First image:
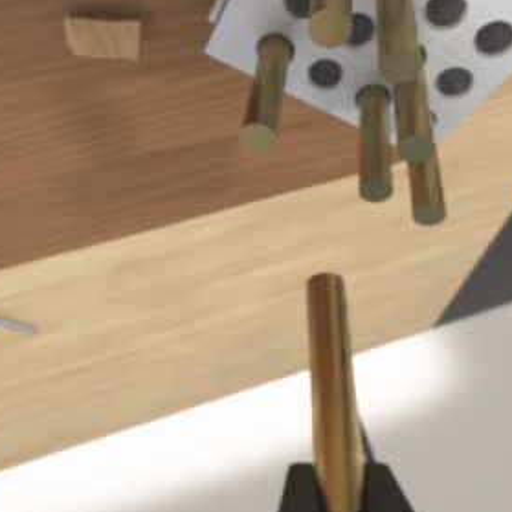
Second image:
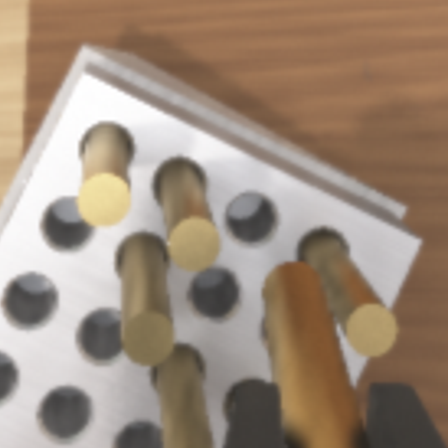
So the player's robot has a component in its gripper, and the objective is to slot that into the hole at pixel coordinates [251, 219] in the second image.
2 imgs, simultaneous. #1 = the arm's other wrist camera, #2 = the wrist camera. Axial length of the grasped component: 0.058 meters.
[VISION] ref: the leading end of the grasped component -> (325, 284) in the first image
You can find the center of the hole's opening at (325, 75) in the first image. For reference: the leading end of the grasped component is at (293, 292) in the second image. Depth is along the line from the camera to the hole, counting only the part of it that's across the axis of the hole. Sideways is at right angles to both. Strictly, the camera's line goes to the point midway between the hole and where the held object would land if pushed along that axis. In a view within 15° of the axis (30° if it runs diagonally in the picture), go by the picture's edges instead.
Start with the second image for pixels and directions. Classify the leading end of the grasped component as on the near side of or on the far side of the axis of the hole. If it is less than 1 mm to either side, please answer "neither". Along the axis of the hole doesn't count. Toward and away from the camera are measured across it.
Near side
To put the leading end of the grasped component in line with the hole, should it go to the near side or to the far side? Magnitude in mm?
10.2 mm to the far side
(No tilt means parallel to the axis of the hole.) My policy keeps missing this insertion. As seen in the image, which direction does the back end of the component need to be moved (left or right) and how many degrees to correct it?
Right, 6 degrees
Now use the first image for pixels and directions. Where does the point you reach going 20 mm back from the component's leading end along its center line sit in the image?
(331, 367)
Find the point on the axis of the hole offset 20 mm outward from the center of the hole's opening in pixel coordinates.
(322, 116)
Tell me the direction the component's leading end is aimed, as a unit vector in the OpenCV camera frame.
[0.00, -0.70, 0.72]
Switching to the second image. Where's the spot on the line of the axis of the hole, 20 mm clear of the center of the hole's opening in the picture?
(266, 250)
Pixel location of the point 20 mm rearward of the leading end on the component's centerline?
(306, 357)
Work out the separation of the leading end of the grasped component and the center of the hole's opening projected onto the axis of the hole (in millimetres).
68.2
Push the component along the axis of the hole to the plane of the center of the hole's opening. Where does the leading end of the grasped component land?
(234, 174)
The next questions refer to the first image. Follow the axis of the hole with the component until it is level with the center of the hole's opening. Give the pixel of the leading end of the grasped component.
(334, 101)
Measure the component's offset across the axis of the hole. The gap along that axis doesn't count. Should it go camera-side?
Yes.
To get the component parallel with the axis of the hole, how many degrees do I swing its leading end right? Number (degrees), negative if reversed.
6
